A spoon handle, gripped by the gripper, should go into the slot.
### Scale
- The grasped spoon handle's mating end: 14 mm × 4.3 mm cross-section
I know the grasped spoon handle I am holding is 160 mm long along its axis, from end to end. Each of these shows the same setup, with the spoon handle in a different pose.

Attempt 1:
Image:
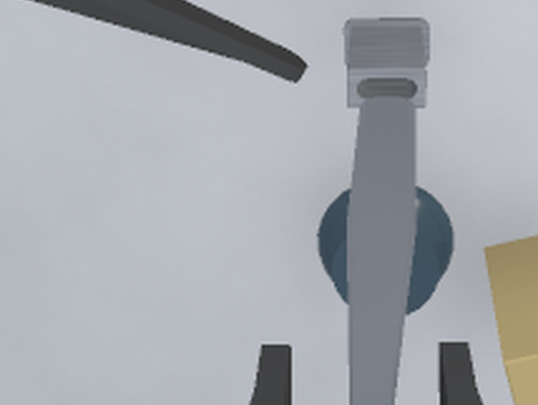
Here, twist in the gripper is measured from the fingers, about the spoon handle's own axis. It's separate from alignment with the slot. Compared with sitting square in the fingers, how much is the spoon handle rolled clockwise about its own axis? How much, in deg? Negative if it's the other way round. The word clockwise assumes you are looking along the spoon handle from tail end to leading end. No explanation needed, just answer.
0
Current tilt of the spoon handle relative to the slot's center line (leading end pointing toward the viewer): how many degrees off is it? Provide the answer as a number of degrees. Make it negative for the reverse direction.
3
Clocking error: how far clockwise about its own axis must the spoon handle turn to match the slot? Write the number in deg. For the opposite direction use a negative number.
0
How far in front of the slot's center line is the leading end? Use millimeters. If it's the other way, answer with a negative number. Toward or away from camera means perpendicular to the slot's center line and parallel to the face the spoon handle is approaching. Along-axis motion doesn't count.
0.2
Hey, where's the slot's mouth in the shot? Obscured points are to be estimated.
[386, 89]

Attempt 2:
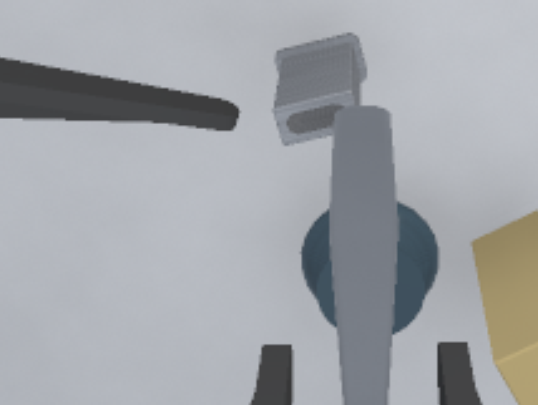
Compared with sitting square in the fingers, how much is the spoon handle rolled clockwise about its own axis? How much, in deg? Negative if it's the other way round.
0
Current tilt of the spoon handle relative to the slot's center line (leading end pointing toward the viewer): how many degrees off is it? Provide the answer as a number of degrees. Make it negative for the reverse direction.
0
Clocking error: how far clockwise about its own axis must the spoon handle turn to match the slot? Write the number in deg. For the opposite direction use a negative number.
-13
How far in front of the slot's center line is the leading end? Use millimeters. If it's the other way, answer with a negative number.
3.9
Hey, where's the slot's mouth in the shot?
[317, 119]

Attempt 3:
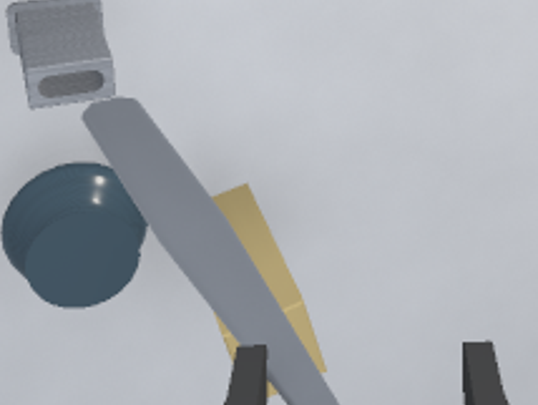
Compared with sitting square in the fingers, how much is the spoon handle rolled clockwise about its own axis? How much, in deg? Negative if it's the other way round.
1
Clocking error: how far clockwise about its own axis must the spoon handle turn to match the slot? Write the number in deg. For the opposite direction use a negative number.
0
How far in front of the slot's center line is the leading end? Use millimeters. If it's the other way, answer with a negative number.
-3.8
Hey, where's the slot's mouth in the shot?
[71, 83]

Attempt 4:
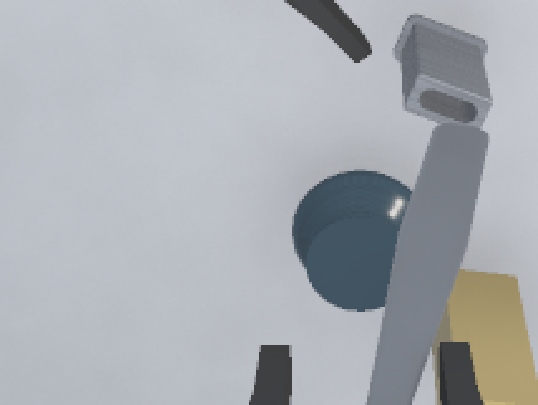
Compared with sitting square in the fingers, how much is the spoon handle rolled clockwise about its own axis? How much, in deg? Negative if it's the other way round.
5
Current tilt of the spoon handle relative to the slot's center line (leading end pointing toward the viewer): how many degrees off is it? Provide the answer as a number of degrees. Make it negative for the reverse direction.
-6
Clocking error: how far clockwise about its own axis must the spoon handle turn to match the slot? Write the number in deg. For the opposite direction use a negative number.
18
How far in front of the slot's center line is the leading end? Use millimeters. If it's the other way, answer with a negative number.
-4.1
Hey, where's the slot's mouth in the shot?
[448, 106]

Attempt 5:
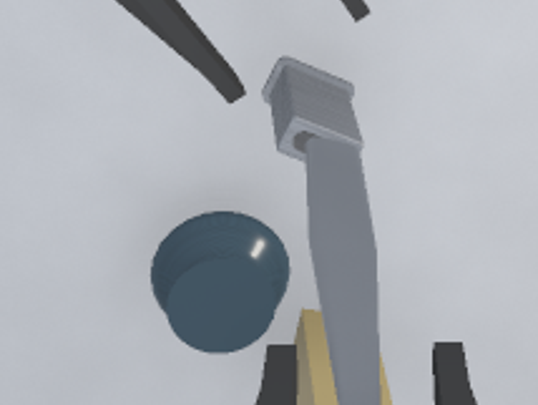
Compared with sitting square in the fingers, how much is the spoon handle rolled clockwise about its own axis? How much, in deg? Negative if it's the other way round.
15
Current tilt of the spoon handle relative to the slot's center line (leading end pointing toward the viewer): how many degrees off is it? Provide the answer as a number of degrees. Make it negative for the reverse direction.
-6
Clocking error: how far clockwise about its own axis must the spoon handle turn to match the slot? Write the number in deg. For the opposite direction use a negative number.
12
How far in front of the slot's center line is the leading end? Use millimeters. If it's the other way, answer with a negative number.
3.6
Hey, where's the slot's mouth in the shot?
[320, 148]

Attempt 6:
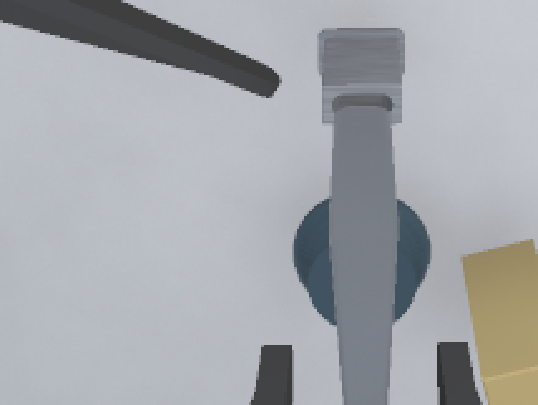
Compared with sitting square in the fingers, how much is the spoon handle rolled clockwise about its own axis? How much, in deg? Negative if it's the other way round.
0
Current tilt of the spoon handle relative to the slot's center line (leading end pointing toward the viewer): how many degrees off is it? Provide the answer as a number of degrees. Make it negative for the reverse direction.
0
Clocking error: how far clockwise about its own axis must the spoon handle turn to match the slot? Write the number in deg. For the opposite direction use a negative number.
0
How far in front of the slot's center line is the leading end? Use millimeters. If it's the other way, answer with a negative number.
0.0
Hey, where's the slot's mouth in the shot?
[362, 105]
